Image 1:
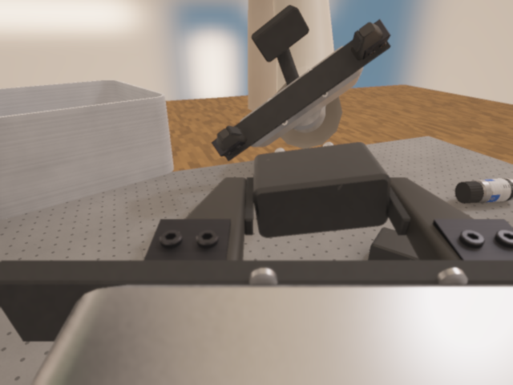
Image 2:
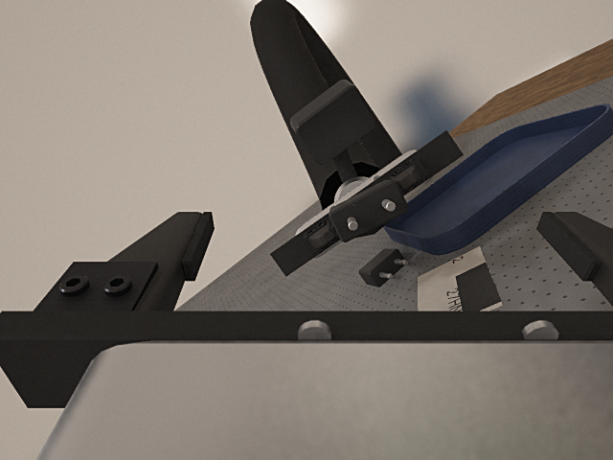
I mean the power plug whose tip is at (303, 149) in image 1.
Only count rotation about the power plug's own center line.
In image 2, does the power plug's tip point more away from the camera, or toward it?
toward
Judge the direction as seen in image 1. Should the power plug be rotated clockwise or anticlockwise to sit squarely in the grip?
clockwise
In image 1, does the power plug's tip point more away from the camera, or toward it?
away
